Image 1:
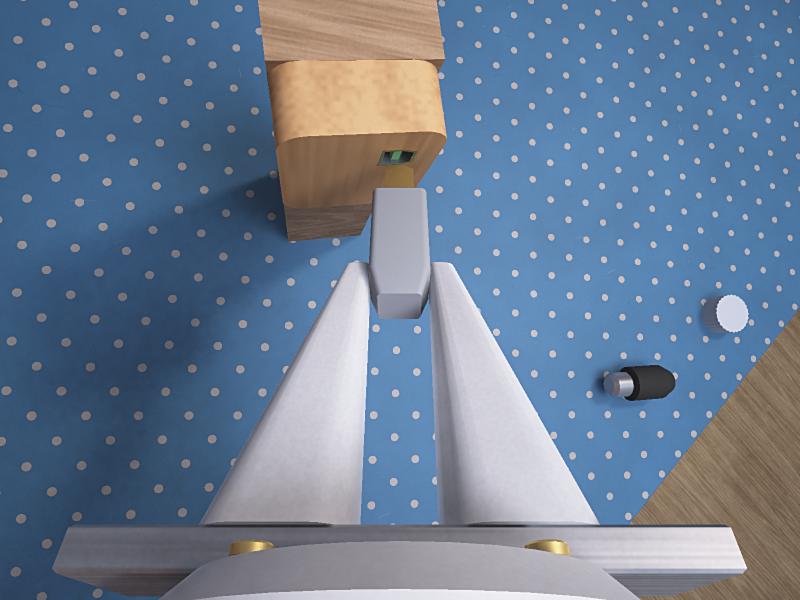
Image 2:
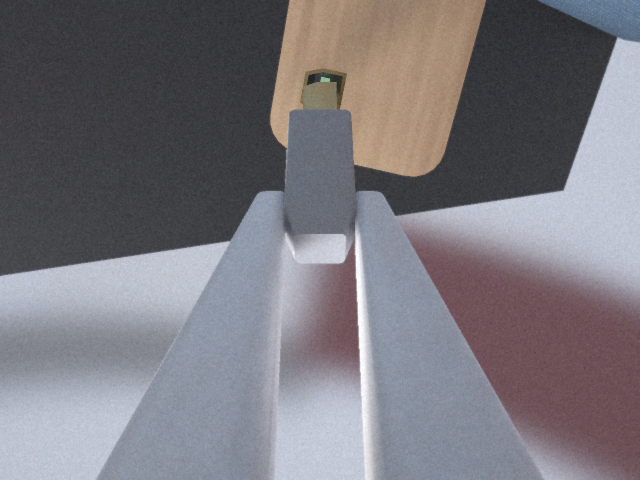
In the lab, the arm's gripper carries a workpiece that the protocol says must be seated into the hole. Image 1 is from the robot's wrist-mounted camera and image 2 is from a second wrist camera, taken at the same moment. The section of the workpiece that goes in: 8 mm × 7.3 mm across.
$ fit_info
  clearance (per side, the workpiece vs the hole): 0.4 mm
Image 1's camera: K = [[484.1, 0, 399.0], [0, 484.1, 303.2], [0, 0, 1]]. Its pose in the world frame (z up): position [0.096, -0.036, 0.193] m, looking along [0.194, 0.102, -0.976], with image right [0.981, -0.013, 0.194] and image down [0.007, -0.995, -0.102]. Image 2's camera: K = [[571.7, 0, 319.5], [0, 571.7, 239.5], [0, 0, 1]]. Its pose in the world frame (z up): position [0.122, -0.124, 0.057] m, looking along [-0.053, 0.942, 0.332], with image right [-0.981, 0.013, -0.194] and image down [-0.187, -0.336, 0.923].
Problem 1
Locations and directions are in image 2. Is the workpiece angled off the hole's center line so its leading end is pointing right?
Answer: no
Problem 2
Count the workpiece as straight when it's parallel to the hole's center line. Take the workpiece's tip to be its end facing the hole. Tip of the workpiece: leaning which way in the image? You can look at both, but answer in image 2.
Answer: Left
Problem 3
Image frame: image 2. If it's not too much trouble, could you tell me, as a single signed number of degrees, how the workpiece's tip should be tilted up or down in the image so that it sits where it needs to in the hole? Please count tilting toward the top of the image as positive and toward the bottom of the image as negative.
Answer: -33.6°
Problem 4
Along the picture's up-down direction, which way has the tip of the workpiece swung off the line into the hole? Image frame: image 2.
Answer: Upward
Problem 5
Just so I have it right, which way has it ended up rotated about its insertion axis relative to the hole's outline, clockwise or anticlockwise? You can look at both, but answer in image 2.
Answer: Anticlockwise
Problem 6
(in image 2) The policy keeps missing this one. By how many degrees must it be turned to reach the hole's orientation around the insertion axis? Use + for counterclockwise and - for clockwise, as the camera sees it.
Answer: -9.0°
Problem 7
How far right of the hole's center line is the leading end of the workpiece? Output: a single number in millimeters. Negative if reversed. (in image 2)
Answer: 0
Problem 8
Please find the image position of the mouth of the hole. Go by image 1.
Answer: (397, 157)
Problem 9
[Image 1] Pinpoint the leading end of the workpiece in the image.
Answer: (399, 176)
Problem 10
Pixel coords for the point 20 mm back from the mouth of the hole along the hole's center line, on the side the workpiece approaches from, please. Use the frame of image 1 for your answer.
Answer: (406, 229)
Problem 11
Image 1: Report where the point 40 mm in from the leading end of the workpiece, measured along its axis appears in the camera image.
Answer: (399, 291)
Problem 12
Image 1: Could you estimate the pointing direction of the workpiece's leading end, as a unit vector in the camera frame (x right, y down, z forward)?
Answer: [0.00, -0.79, 0.62]
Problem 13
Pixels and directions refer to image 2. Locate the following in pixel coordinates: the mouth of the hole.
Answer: (322, 91)
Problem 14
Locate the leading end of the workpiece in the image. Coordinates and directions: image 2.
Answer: (320, 96)
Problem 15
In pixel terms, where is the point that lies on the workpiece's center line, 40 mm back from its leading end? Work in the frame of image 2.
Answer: (320, 231)
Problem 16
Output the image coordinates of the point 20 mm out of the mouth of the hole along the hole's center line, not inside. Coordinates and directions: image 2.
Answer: (310, 98)
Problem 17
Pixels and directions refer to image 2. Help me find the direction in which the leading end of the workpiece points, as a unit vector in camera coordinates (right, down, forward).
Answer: [0.00, -0.79, 0.62]
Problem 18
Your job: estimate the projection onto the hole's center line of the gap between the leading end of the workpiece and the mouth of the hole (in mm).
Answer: 6 mm
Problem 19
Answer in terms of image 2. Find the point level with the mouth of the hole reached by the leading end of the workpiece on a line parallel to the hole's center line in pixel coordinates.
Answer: (323, 94)
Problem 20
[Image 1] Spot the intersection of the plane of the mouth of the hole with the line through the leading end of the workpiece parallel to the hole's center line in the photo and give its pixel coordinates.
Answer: (396, 156)
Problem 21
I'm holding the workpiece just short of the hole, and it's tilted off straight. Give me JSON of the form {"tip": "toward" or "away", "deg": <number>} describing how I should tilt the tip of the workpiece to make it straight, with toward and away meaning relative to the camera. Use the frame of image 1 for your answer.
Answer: {"tip": "toward", "deg": 34.0}
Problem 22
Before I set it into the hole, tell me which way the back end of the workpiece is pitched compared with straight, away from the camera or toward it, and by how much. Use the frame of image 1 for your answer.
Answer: Toward the camera by 34.0°
